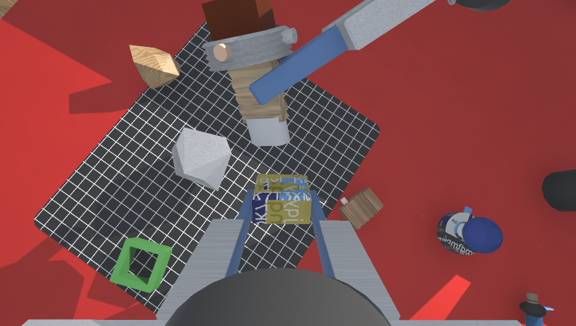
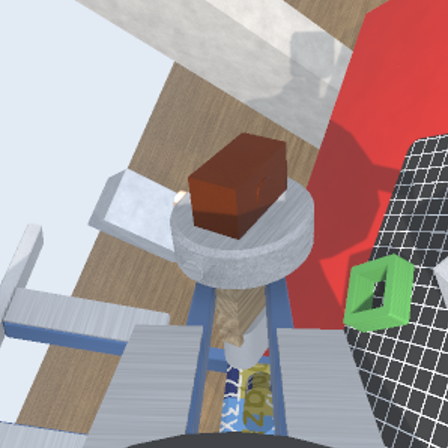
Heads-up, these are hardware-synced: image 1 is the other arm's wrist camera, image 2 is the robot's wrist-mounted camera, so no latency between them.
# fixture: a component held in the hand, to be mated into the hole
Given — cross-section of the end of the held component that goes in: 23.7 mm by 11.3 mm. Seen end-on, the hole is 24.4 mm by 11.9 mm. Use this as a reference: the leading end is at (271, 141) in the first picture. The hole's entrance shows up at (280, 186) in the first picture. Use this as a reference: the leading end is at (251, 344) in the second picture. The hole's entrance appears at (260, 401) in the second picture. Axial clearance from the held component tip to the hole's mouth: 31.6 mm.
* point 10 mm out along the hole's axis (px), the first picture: (280, 172)
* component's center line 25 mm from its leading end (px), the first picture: (260, 99)
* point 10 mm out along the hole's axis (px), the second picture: (261, 390)
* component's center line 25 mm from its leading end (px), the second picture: (248, 290)
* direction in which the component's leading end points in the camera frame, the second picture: [0.04, 0.81, 0.58]
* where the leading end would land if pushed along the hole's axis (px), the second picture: (249, 386)
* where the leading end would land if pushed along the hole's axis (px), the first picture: (271, 189)

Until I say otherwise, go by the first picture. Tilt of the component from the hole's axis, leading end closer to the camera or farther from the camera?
farther

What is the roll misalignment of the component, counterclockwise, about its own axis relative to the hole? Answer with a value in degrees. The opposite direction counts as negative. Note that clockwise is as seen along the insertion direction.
-25

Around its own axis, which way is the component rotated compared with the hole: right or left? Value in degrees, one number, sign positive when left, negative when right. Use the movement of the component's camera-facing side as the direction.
25

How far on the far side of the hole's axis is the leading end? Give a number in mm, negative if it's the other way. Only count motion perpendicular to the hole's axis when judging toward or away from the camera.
-4.5

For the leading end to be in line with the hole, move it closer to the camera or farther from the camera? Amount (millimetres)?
4.5 mm farther

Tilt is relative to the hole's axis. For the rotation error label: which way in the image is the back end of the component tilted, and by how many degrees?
Left, 13°

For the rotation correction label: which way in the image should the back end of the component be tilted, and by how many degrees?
Right, 13°

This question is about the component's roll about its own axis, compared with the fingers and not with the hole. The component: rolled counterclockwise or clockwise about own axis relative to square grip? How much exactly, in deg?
29° clockwise

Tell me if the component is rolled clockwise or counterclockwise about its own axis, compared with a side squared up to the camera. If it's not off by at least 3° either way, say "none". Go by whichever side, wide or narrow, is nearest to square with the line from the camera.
clockwise

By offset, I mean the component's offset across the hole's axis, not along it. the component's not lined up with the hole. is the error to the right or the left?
to the left

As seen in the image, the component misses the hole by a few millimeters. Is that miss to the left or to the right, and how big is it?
To the left, 5.9 mm
